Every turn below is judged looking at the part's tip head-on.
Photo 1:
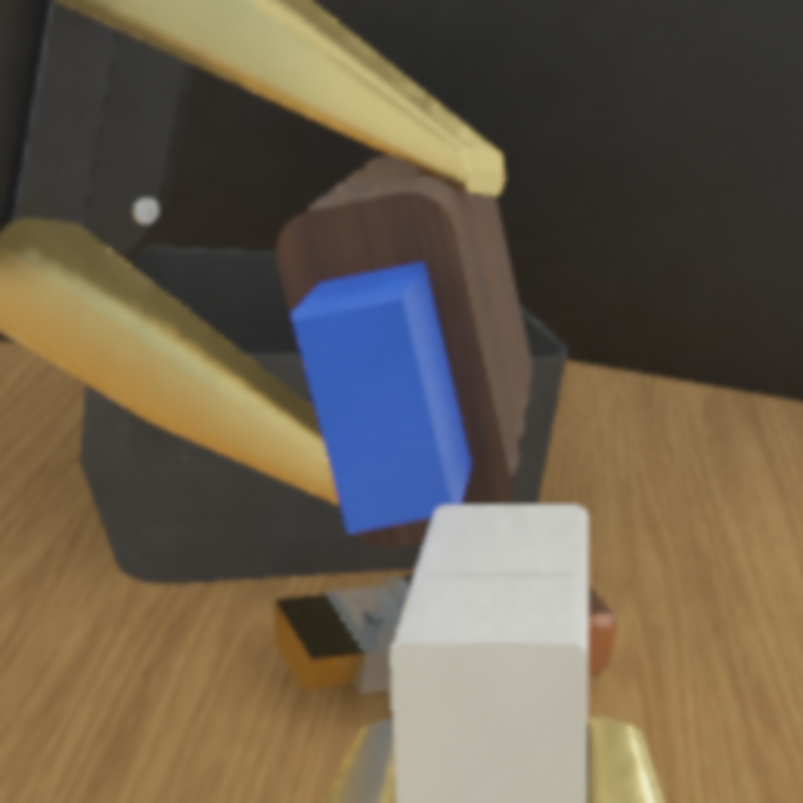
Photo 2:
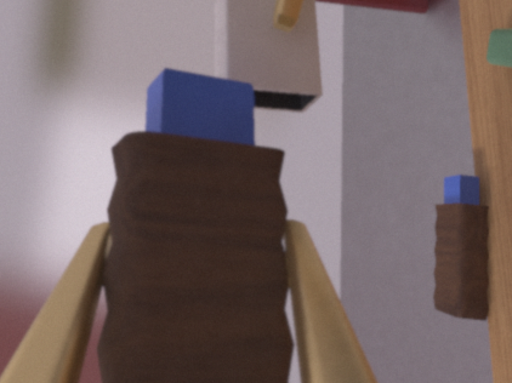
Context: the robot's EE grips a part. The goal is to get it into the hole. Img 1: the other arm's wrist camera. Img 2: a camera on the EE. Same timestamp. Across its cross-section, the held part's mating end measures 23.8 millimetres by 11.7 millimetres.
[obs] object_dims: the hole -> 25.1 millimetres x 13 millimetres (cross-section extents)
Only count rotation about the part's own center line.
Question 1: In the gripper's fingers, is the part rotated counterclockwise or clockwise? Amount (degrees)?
Counterclockwise, 26 deg
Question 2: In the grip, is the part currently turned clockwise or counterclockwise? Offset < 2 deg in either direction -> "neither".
Counterclockwise
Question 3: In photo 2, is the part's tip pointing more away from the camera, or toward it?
Away
